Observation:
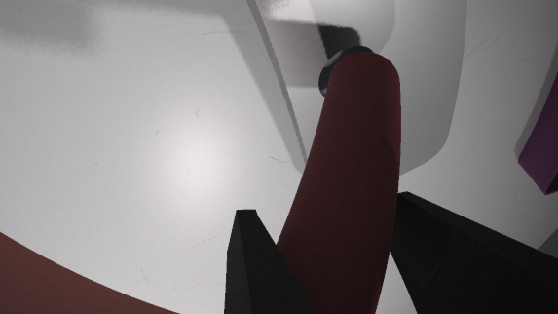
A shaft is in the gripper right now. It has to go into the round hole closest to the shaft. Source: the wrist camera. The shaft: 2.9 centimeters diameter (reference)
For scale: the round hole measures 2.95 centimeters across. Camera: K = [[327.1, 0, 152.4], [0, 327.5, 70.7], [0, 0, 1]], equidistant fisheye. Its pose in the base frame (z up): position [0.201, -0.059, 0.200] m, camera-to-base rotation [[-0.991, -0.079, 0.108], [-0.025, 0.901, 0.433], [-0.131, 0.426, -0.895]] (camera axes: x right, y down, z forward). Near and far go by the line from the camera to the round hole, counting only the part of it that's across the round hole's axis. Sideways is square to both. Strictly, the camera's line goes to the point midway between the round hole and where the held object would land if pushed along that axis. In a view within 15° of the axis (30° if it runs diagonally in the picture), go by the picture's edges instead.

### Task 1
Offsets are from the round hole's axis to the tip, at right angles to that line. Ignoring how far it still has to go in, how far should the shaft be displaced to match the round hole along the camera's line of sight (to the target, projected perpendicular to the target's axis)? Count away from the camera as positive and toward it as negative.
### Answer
+5.0 mm
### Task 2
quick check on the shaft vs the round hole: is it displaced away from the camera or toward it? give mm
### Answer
toward the camera, 5.0 mm
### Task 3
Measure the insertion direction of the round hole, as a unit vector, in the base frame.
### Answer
[0.10, -0.18, -0.98]
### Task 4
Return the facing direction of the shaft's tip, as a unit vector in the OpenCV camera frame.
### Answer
[0.53, -0.56, 0.63]
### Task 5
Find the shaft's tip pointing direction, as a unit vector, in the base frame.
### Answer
[-0.42, -0.24, -0.88]
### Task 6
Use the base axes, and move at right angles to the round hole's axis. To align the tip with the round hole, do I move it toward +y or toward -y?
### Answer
+y
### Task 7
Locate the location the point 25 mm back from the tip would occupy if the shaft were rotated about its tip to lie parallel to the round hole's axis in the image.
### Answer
(394, 130)
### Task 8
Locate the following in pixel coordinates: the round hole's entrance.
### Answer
(349, 75)
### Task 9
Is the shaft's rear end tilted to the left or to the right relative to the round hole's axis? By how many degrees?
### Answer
23 degrees left
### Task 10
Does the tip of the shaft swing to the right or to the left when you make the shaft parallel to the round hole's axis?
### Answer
Left
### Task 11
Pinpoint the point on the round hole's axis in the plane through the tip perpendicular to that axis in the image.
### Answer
(362, 95)
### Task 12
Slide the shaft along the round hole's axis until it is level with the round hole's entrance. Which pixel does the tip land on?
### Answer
(350, 63)
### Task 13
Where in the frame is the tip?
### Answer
(364, 84)
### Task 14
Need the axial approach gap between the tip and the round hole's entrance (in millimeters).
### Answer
13.5
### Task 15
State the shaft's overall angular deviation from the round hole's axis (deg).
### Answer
31
